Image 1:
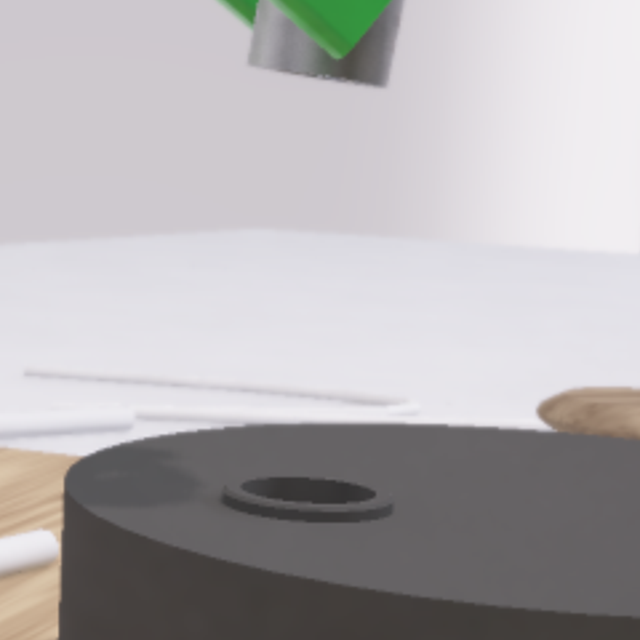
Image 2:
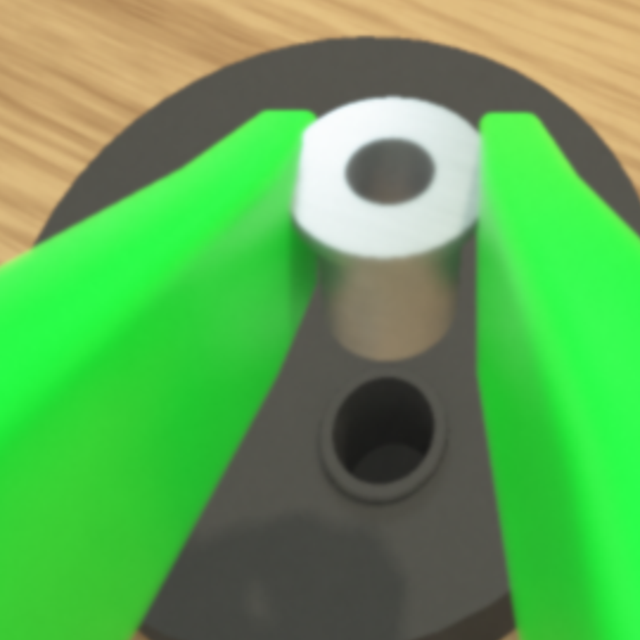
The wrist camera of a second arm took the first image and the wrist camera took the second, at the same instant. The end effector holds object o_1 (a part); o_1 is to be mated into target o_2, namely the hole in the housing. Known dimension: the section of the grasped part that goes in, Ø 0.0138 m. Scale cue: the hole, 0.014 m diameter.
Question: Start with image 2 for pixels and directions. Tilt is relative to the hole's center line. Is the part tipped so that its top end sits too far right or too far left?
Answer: right

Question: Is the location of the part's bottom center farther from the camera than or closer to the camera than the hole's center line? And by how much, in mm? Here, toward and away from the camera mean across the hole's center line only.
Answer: 2.9 mm closer

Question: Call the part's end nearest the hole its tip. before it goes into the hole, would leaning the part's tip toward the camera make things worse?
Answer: yes

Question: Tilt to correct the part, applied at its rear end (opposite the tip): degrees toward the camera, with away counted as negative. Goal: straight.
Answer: 7°
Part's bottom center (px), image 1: (316, 76)
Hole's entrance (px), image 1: (308, 490)
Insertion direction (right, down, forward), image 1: [-0.04, 0.98, 0.21]
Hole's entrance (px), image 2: (383, 428)
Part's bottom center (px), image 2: (391, 297)
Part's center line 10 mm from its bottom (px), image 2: (390, 234)
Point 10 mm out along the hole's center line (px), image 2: (380, 398)
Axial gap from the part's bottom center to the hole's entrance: 41.4 mm
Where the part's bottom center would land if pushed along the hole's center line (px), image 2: (404, 446)
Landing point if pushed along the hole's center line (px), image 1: (290, 495)
